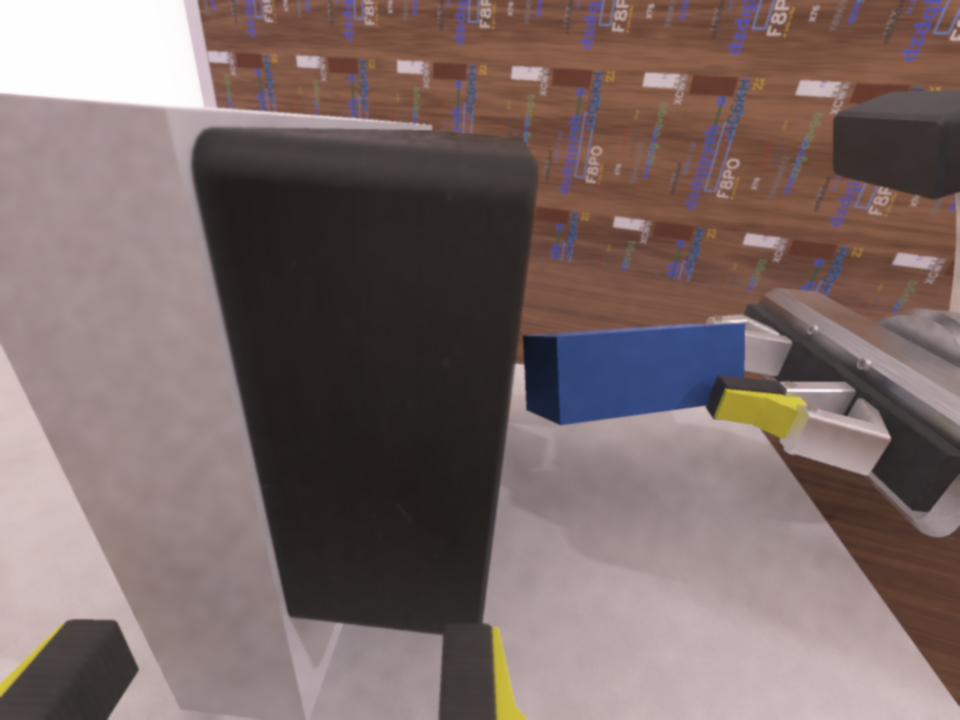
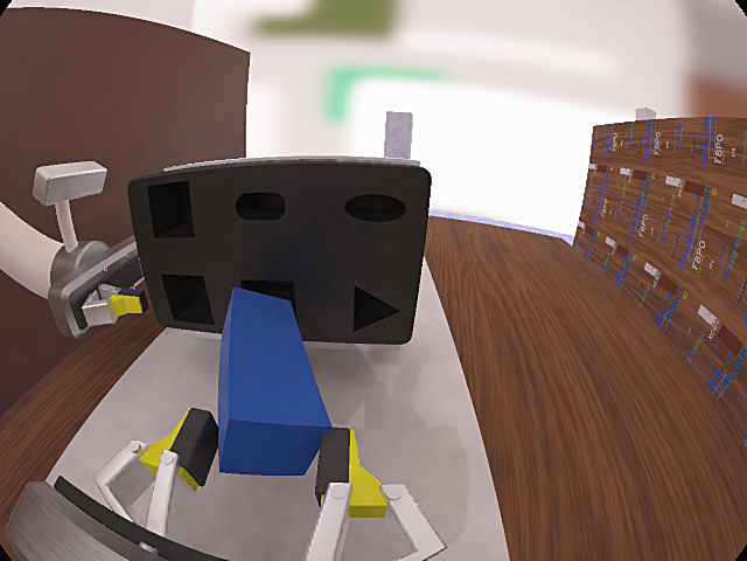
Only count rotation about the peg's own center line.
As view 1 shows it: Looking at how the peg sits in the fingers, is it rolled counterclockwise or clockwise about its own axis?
counterclockwise

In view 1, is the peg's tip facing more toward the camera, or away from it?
toward

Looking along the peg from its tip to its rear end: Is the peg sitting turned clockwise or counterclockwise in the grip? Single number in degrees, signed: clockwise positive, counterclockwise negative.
-23
